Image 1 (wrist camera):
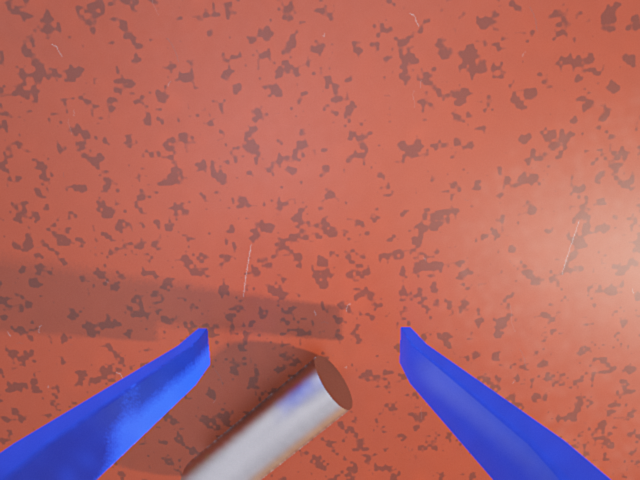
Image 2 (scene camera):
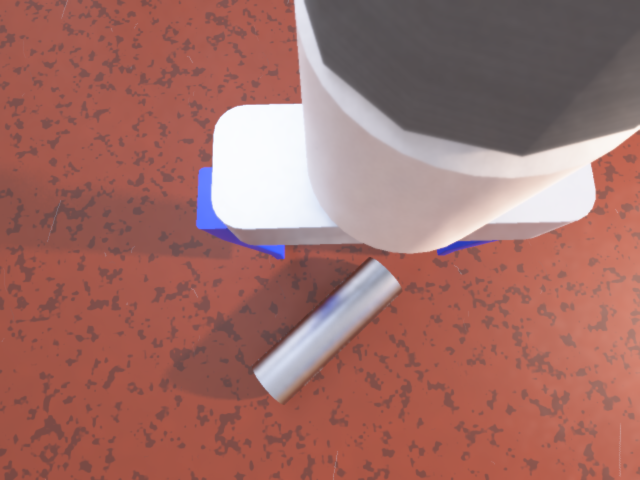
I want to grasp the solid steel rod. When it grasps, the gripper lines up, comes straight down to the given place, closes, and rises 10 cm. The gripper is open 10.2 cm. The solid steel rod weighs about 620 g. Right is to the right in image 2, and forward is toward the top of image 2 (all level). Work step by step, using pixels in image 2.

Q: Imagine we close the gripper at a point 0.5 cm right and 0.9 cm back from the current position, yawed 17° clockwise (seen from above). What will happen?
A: Open fingertips: (294, 234) and (442, 276)
Their height above the table: 1.8 cm
Way in: clear.
The fingers overlap it by 1.3 cm from their tips.
They meet a corner or a slope.
That's too steep for friction to hold.
Answer: It slips out as the fingers close.
